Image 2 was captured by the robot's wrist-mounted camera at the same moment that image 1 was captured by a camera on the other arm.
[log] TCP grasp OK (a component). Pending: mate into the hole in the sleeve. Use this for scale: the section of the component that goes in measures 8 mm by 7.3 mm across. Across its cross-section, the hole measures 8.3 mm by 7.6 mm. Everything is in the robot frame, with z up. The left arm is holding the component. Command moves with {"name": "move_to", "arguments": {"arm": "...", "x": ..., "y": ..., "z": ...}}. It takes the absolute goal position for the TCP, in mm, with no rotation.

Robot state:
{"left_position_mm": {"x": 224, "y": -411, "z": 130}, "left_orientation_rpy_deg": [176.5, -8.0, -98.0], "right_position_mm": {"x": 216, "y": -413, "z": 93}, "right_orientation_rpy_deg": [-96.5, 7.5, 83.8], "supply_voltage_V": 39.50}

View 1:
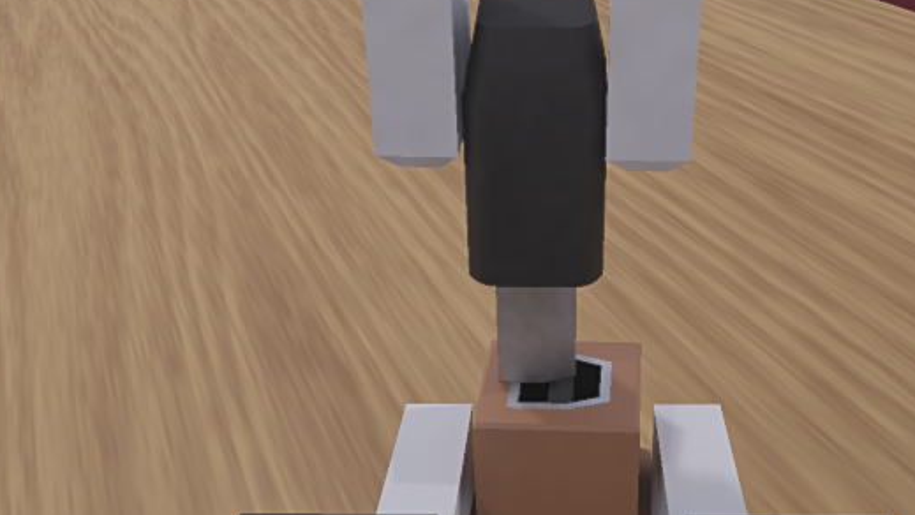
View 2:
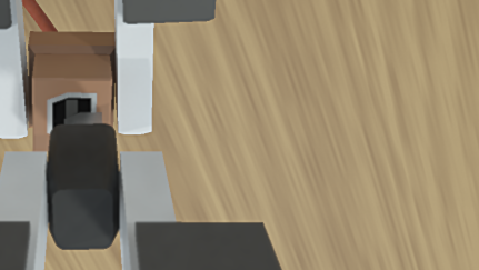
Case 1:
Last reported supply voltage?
39.50 V

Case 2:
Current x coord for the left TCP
224

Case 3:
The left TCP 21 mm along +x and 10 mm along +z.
{"name": "move_to", "arguments": {"arm": "left", "x": 245, "y": -411, "z": 140}}
